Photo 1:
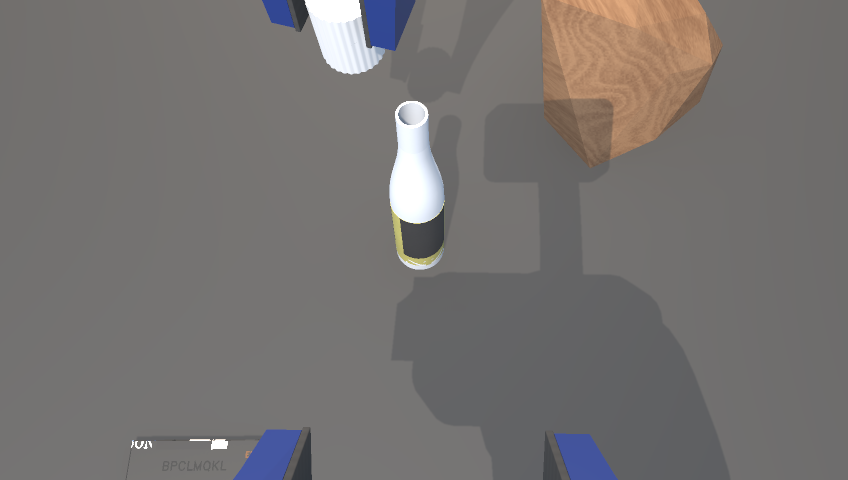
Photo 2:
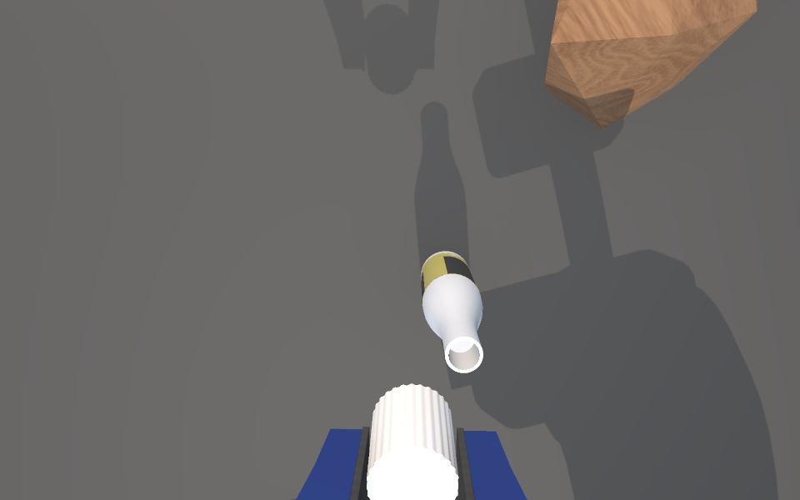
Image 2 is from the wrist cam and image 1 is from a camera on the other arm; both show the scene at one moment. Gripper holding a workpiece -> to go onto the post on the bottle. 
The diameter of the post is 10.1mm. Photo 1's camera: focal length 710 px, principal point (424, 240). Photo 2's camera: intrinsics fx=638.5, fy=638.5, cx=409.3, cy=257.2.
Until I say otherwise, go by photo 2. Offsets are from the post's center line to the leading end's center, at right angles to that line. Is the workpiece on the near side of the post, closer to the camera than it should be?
No
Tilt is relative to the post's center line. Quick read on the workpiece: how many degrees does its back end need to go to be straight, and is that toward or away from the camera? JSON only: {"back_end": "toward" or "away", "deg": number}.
{"back_end": "toward", "deg": 7}
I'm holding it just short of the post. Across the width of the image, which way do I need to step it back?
To the right.
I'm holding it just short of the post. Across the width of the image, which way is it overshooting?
To the left.
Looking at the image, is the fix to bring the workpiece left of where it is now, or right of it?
The fix is to bring it right.
